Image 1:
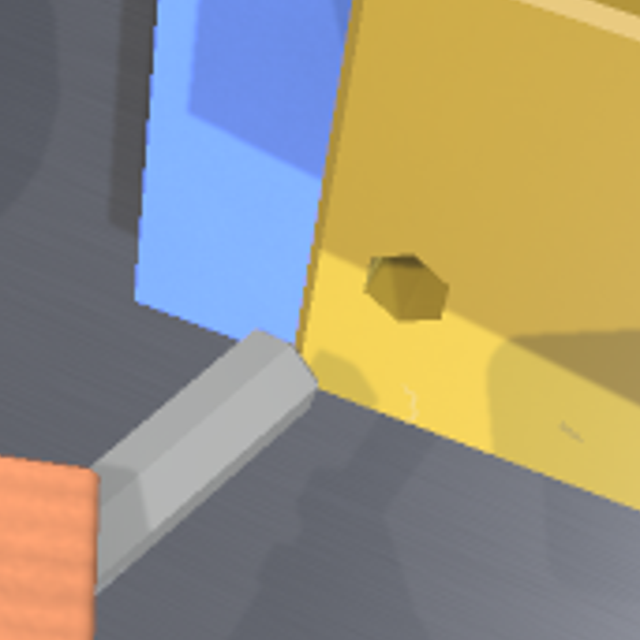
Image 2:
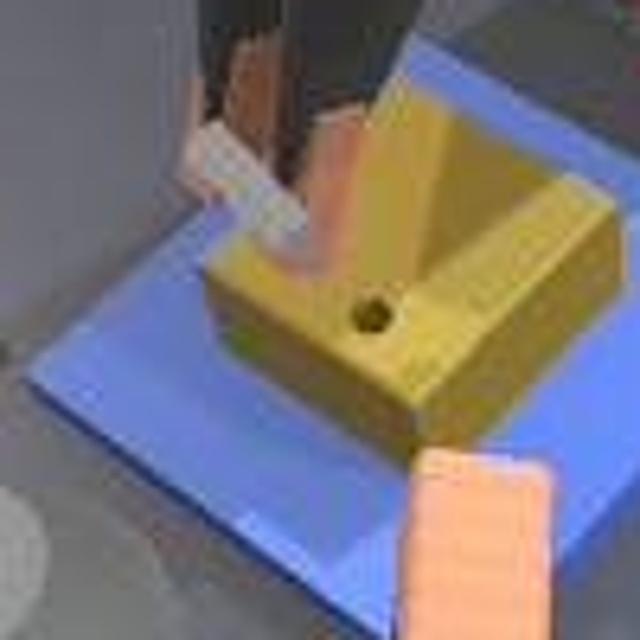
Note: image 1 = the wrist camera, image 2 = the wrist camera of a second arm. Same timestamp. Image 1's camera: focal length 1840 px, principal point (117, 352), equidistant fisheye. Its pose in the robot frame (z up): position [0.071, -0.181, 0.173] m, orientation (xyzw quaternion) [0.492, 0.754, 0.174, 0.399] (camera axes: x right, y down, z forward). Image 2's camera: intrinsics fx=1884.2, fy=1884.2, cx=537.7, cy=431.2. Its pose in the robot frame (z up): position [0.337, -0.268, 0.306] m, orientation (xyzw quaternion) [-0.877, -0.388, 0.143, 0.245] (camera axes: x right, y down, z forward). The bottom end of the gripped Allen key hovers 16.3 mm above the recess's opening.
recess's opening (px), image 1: (406, 288)
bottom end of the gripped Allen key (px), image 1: (286, 364)
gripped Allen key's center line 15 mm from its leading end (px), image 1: (141, 489)
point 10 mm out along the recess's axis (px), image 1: (363, 370)
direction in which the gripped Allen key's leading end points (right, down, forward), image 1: [0.72, -0.59, 0.38]
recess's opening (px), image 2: (371, 316)
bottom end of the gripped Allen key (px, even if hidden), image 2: (314, 257)
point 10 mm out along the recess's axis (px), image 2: (362, 278)
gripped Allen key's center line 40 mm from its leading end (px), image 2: (230, 169)
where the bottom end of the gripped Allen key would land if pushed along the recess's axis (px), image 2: (331, 321)
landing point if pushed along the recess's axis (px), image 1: (362, 229)

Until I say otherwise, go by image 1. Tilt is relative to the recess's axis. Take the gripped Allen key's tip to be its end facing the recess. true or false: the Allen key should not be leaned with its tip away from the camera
false

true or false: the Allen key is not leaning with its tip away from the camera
true

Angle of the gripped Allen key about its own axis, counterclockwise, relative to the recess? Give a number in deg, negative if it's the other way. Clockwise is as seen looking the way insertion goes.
-10

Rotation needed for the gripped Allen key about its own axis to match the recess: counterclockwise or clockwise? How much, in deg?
counterclockwise, 10°

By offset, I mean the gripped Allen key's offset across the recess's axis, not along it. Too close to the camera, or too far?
Too close.

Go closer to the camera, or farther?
Farther.

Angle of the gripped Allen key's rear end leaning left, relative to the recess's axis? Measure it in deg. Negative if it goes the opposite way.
+18

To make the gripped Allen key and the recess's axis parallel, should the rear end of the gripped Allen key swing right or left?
right

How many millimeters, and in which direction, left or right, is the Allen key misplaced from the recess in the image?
5 mm, left

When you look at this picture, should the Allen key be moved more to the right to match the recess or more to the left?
right
